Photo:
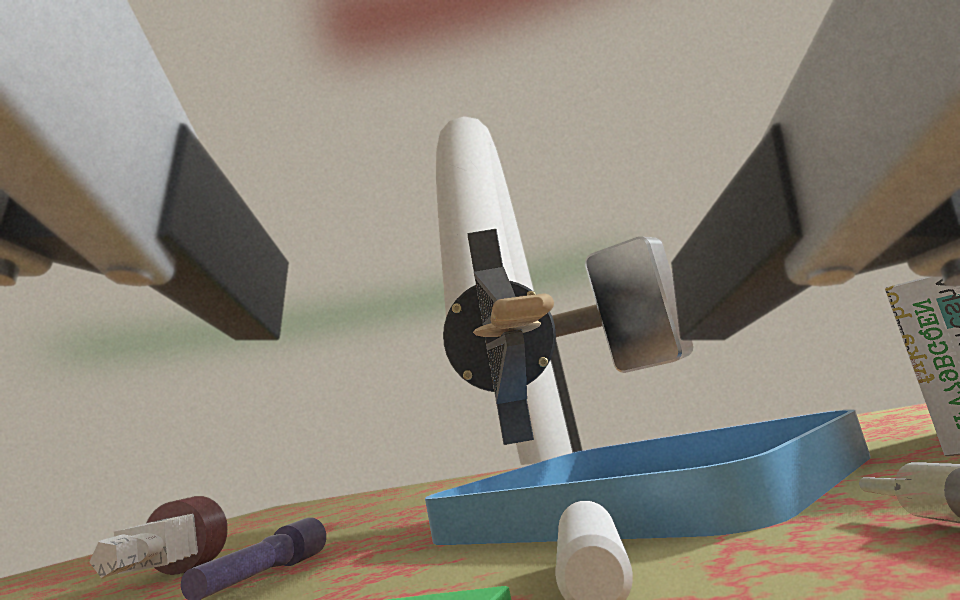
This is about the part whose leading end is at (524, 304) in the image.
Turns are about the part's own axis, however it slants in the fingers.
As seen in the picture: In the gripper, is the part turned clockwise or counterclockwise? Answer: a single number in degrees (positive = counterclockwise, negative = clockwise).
-2
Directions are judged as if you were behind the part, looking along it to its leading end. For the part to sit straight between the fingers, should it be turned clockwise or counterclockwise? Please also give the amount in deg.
clockwise, 2°
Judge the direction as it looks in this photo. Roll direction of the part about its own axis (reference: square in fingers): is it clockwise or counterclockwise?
clockwise
